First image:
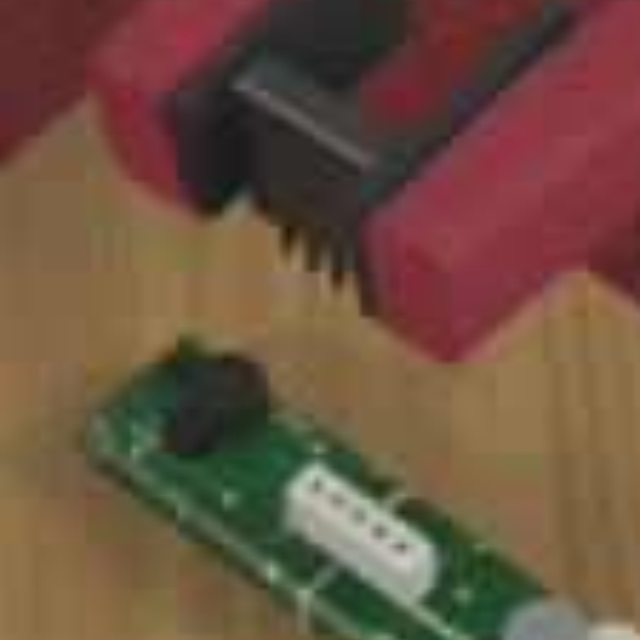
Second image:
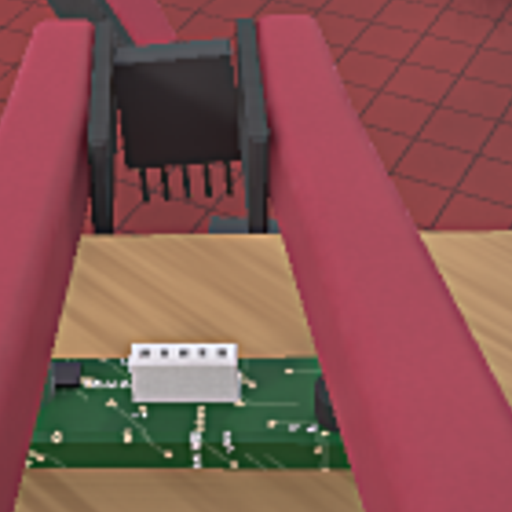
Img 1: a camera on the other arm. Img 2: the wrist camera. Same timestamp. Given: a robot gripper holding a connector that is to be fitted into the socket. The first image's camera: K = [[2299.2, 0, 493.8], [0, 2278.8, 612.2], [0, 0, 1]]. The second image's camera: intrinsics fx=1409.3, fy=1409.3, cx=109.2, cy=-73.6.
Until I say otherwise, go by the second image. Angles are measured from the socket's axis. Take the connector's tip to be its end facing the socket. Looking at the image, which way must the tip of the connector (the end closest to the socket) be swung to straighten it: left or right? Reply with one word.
left

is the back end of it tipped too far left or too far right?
left

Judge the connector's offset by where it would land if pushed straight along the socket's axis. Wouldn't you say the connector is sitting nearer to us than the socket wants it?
Yes

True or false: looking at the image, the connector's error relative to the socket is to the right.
True

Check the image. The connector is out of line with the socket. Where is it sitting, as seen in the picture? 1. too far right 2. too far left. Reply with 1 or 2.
1
